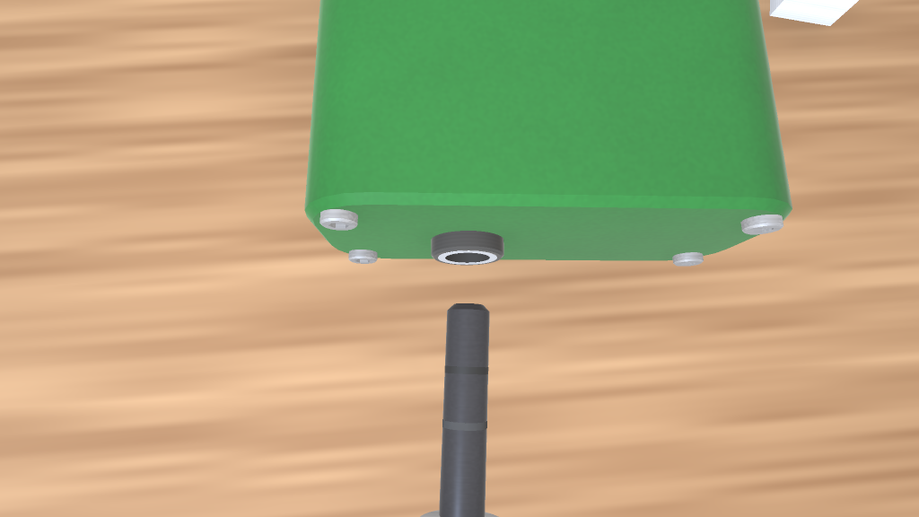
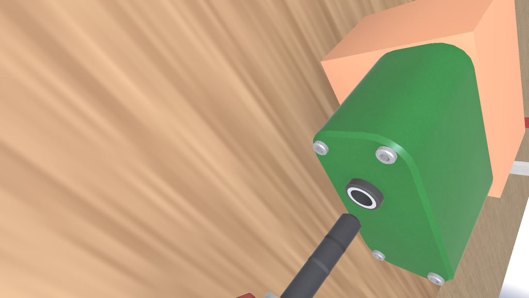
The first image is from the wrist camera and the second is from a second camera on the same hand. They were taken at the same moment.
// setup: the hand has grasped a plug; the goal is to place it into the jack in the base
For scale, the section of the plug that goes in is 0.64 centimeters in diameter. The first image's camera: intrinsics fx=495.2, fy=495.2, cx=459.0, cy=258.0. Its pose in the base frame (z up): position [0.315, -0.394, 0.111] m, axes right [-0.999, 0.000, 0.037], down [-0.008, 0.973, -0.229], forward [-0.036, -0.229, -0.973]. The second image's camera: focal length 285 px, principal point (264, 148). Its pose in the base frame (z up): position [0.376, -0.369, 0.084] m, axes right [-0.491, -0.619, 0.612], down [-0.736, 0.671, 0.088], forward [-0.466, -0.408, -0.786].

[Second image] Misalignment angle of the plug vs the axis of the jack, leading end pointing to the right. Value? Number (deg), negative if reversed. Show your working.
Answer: Leading end at (353, 218)
20 mm back along its center line: (311, 275)
If it were straight, that would be at (314, 278)
The difference has a component of 4.1 px to the left
At about 4.17 px/mm, that's 4.1 / 4.17 = 1.0 mm
Its back end leans asin(1.0 / 20) = 3° that way, so its leading end points to the right
Final answer: 3

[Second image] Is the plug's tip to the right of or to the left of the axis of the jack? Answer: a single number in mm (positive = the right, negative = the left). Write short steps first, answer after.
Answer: Leading end at (353, 218), jack at (361, 198)
Gap along the axis ≈ 7.6 mm
Pushed straight in, it lands at (365, 199)
Its miss has a component of 4.1 px to the right
Scale that way ≈ 3.58 px/mm
Offset = 4.1 / 3.58 = 1.1 mm
Final answer: 1.1

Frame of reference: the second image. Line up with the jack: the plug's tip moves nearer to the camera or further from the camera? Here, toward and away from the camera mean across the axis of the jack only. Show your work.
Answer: The second image: leading end at (353, 218), jack at (361, 198)
The first image: leading end at (468, 304), jack at (467, 257)
Let g be the gap along the axis, d the offset away from the second image's camera, and s the offset to the right in the second image
s ≈ 1.2 mm
In the second image it looks 6.3 mm out along the axis: 0.88 g + 0.47 d = 6.3
In the first image it looks 0.1 mm across the axis (right is positive): 0.77 d + 0.63 s = 0.1
Solving: g = 7.6 mm, d = -0.9 mm
Final answer: Further

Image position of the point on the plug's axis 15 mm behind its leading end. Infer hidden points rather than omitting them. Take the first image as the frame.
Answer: (465, 409)

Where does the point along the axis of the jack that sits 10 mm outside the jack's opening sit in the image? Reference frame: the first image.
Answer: (467, 322)

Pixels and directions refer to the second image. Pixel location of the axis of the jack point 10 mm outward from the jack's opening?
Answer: (344, 223)

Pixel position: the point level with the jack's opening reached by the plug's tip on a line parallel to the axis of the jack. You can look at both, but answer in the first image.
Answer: (468, 255)

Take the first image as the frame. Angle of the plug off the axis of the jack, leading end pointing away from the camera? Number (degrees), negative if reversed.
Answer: -2

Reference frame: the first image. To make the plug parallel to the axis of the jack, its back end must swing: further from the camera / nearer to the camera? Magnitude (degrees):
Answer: Nearer, 2 degrees
